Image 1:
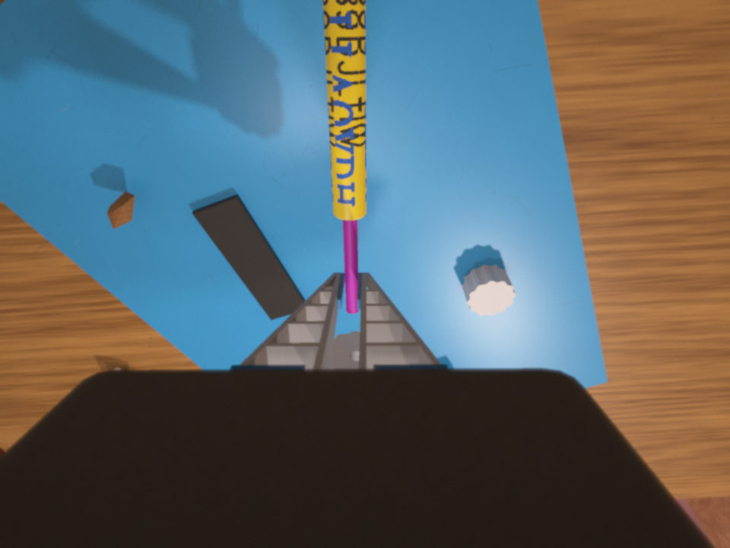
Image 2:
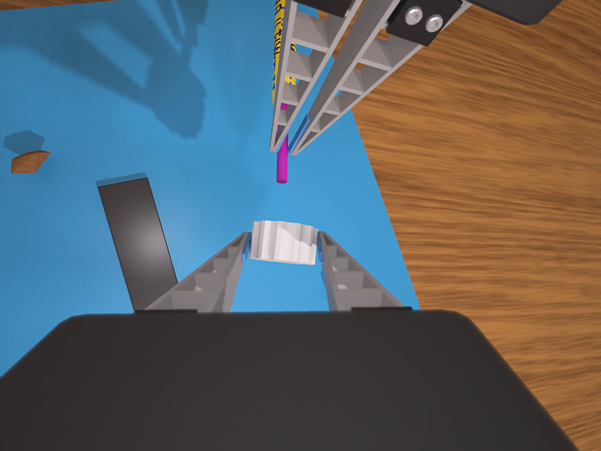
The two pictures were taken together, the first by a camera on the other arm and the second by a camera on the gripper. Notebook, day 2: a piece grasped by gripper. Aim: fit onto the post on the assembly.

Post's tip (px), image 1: (352, 310)
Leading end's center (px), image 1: (356, 356)
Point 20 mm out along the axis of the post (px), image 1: (353, 343)
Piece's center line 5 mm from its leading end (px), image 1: (356, 362)
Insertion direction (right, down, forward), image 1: [-0.01, -0.85, -0.53]
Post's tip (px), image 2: (281, 181)
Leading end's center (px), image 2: (285, 226)
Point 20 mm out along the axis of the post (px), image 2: (280, 218)
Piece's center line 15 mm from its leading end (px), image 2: (282, 255)
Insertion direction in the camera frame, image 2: [0.01, -0.98, 0.22]
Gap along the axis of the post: 25 mm
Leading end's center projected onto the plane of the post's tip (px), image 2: (286, 180)
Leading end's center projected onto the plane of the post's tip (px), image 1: (355, 314)
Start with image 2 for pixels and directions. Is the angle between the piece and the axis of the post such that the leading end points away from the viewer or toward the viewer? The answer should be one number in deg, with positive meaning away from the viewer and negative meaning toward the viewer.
-5
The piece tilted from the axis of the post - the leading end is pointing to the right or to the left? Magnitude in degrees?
Right, 5 deg
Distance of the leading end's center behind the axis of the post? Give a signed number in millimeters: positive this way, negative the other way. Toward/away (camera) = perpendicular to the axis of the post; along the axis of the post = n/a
-2
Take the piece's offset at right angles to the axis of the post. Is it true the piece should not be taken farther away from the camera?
No
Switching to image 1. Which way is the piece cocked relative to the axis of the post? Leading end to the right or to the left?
Right
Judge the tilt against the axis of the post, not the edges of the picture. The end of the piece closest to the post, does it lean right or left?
It leans right.
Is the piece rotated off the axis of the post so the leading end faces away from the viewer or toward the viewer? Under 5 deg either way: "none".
Toward
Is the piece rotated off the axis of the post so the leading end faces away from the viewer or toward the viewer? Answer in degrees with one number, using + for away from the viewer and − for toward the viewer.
-6
